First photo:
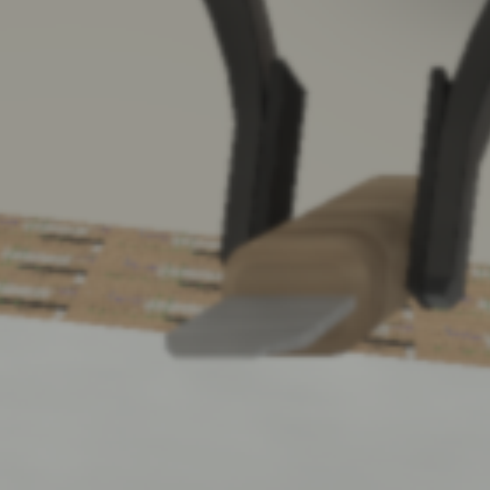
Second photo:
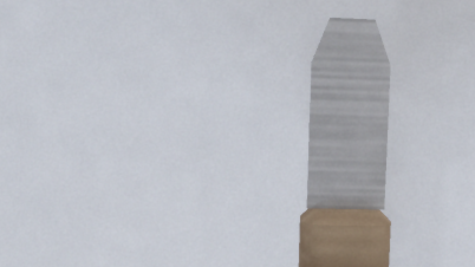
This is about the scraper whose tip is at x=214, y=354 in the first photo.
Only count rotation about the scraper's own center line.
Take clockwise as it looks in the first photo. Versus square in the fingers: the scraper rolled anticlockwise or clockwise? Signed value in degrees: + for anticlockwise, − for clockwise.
6
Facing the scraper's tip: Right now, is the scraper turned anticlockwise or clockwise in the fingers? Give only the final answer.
Anticlockwise
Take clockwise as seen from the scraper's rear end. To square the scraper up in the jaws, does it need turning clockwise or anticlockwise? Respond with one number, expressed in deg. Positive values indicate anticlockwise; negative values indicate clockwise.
6
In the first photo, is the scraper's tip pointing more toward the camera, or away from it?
Toward
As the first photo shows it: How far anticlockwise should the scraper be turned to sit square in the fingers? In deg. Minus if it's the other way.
-6
